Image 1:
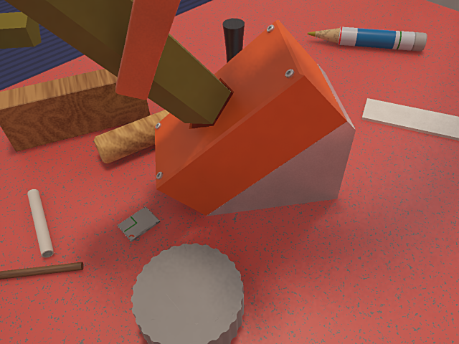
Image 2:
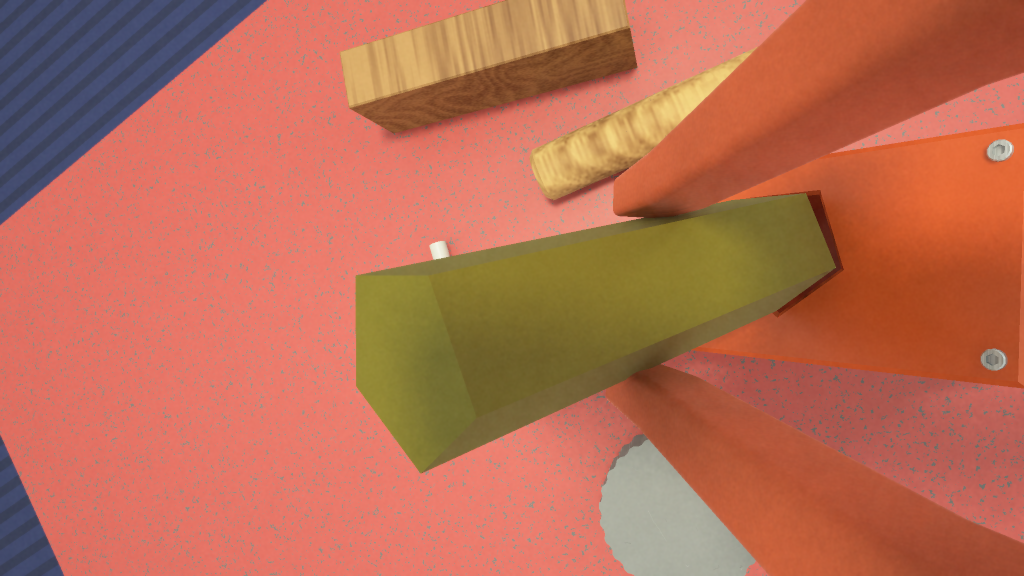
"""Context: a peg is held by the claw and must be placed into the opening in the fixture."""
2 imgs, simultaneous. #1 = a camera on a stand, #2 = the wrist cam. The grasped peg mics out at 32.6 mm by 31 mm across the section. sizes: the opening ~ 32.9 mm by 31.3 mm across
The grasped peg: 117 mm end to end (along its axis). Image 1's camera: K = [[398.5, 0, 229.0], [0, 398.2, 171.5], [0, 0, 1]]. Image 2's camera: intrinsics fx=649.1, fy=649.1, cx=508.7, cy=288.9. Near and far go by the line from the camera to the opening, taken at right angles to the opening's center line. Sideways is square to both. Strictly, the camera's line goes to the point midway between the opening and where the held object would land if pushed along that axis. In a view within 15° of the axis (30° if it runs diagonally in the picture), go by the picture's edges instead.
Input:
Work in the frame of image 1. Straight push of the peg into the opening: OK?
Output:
Not yet. Tilt the peg's back end 14.0° further from the camera, pivoting on its tip. Then push it straight in.
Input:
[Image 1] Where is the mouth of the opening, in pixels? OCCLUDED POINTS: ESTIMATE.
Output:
(209, 104)
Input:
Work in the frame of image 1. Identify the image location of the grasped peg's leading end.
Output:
(205, 101)
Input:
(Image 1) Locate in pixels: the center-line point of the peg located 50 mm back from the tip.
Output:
(143, 51)
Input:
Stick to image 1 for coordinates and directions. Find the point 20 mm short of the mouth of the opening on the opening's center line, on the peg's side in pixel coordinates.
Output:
(184, 84)
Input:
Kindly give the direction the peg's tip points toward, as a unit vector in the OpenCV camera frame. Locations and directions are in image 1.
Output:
[0.53, 0.32, 0.79]
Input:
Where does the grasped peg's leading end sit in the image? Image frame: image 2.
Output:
(771, 248)
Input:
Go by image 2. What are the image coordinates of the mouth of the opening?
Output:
(779, 249)
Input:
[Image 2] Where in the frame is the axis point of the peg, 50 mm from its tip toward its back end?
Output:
(663, 283)
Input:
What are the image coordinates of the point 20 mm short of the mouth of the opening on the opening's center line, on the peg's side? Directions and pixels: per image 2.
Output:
(734, 244)
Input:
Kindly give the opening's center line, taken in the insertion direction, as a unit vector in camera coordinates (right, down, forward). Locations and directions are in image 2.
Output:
[0.82, 0.03, 0.58]
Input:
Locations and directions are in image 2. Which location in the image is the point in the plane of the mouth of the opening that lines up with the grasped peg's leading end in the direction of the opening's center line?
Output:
(779, 249)
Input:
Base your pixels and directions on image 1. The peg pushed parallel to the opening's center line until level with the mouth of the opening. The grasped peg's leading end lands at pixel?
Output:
(209, 104)
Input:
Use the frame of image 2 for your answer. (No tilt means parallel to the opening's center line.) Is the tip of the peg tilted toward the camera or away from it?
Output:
away
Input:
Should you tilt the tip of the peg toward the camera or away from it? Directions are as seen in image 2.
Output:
toward
